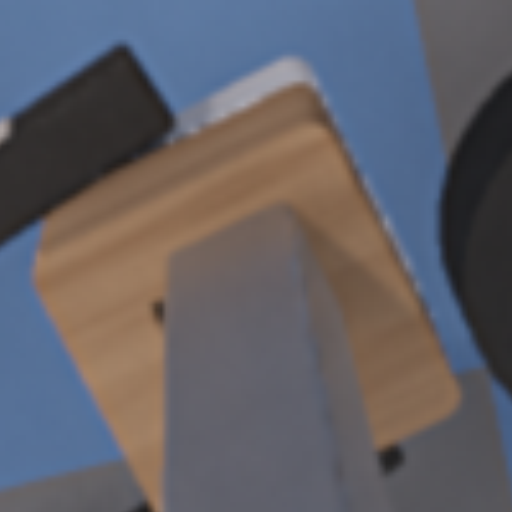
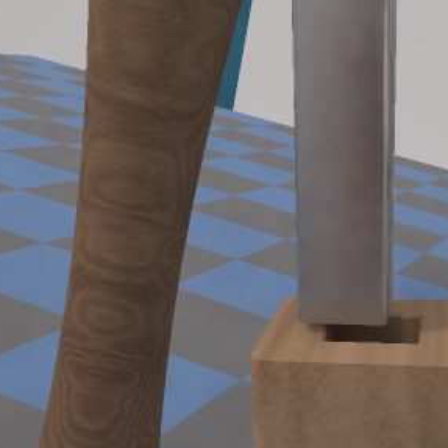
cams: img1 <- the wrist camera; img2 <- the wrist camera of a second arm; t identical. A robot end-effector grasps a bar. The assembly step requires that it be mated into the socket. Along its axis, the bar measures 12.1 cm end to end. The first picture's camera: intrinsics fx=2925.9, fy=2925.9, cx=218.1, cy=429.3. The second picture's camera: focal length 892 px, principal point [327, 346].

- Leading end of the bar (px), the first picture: [253, 287]
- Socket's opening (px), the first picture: [247, 337]
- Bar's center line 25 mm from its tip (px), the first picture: [264, 371]
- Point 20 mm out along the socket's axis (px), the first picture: [254, 406]
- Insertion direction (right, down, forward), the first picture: [-0.01, -0.26, 0.96]
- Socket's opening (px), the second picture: [373, 327]
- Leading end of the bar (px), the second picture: [346, 311]
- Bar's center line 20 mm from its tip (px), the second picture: [346, 135]
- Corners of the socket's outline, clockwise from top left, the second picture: [333, 313], [420, 315], [418, 343], [323, 340]
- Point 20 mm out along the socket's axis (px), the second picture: [375, 148]
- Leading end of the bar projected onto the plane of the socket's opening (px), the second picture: [346, 320]
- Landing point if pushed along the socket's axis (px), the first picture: [253, 284]
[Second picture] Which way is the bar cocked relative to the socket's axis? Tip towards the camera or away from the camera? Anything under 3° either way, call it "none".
none
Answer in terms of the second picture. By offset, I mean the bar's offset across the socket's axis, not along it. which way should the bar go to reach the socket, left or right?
right
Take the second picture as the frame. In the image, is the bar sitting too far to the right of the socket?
No
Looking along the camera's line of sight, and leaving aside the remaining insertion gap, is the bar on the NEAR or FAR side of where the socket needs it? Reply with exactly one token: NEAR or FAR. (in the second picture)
FAR
